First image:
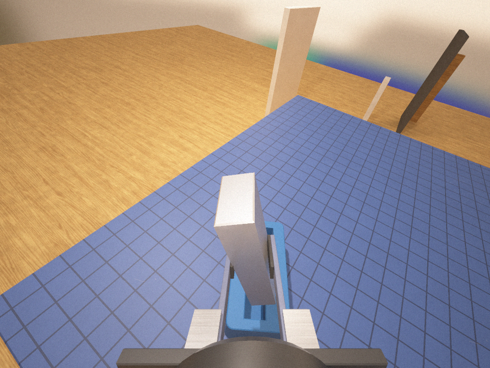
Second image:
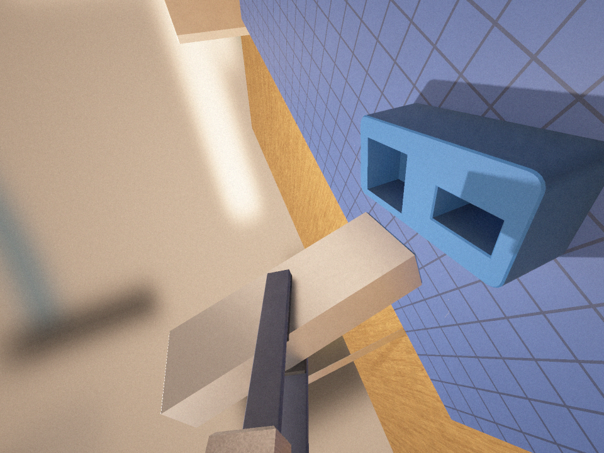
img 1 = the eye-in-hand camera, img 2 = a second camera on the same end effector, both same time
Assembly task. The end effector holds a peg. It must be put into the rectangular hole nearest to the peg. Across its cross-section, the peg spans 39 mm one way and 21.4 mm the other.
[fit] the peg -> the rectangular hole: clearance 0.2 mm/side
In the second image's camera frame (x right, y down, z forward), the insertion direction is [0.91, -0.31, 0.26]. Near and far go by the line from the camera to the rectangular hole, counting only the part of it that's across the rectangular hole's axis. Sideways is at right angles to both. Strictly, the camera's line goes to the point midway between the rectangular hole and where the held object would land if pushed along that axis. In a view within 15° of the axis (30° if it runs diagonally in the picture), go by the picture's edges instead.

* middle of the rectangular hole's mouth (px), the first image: [255, 297]
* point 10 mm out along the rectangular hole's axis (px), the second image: [446, 225]
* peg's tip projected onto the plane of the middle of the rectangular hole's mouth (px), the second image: [460, 217]
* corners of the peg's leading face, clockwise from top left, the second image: [368, 213], [415, 254], [422, 281], [377, 237]
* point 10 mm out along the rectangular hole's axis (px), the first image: [256, 294]
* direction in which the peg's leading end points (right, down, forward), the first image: [0.16, 0.73, 0.66]
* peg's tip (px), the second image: [393, 244]
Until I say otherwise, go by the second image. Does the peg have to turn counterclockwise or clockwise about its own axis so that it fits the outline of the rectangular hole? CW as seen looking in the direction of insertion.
clockwise
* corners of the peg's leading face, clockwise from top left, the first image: [252, 264], [272, 262], [274, 303], [252, 304]
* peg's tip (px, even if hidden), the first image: [262, 282]
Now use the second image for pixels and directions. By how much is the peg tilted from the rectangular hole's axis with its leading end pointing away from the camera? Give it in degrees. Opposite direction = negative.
-14
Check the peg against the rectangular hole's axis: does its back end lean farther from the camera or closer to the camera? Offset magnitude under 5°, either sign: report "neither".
farther
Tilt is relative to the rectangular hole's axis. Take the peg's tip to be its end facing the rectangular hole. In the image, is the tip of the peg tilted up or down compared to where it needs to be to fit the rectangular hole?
up
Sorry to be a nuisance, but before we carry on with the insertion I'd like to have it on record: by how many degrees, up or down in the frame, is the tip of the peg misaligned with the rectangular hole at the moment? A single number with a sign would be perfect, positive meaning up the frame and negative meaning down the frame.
+9°
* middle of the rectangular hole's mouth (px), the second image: [461, 219]
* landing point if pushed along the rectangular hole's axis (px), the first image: [256, 297]
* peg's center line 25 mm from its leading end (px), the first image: [259, 270]
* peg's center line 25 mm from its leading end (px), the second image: [350, 271]
